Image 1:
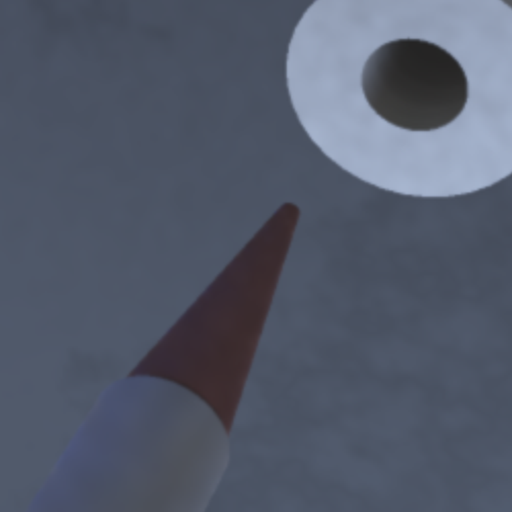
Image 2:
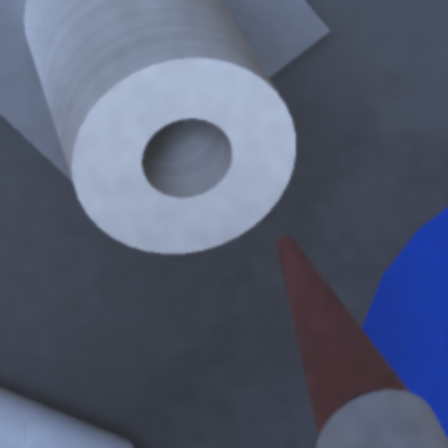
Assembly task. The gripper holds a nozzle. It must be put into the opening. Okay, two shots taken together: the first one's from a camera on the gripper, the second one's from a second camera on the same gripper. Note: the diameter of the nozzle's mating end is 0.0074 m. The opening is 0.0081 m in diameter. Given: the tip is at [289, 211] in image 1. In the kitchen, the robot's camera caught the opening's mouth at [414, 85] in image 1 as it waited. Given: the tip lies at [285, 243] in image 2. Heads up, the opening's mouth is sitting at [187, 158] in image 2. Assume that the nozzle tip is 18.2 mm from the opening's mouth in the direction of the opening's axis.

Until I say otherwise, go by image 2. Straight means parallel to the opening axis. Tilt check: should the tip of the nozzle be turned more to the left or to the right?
left
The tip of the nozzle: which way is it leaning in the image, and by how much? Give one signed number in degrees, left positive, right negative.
-2°
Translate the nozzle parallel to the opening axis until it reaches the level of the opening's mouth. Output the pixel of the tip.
[234, 146]
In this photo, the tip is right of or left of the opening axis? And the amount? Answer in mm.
right, 4.2 mm
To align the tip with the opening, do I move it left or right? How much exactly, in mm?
left, 4.2 mm
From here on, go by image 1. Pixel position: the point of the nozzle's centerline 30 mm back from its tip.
[143, 464]
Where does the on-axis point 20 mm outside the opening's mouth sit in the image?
[339, 216]
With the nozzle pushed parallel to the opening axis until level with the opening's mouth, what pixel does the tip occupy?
[361, 95]
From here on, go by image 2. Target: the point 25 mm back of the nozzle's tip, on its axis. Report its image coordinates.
[368, 423]
